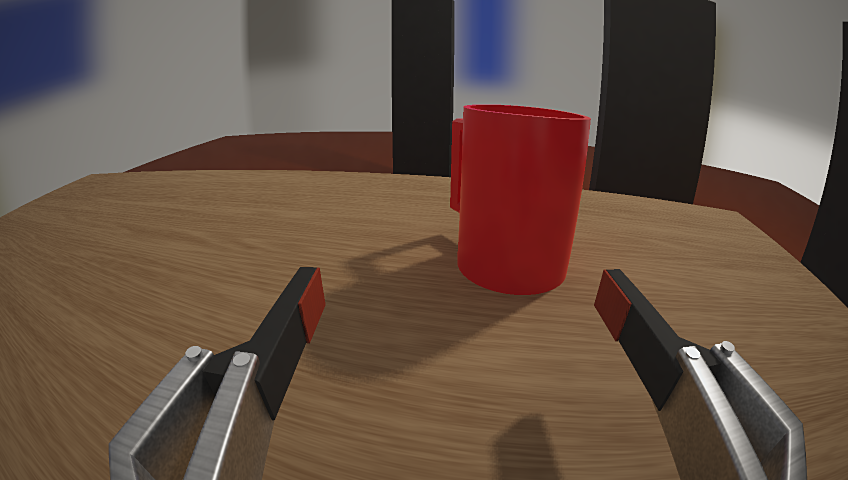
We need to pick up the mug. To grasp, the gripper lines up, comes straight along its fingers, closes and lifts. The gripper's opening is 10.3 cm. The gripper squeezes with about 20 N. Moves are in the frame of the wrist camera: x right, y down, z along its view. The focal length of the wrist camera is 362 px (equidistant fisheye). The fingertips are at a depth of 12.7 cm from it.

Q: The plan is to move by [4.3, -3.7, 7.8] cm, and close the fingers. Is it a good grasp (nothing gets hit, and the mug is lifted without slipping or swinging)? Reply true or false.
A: true
